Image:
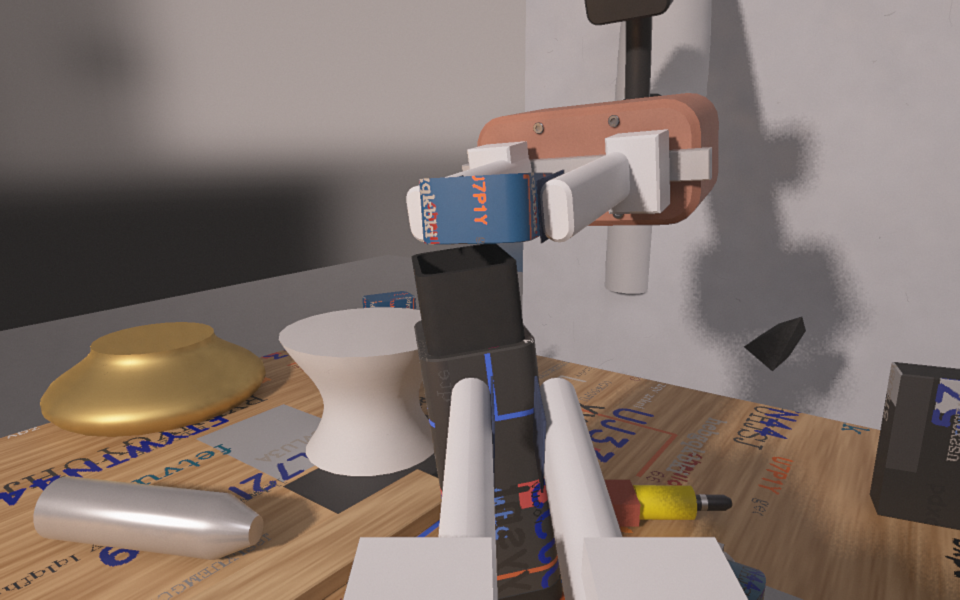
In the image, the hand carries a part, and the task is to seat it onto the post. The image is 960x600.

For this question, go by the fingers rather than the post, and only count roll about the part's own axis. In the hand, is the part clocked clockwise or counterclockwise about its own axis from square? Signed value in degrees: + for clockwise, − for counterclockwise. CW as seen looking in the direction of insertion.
-11

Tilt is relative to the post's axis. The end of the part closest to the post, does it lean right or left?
It leans left.

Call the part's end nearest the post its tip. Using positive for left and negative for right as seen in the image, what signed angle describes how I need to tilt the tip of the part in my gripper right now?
-4°

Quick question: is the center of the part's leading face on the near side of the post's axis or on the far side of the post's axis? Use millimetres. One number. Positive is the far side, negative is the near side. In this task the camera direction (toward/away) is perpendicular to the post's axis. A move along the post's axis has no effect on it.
0.7

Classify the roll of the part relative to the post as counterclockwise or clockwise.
clockwise

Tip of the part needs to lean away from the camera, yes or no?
Yes

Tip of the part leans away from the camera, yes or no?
No
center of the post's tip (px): (459,258)
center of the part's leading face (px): (492,236)
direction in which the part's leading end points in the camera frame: [0.05, 0.98, 0.19]
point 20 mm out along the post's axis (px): (451,196)
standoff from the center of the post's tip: 5.7 mm
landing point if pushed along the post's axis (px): (494,253)
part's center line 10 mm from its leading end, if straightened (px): (489,205)
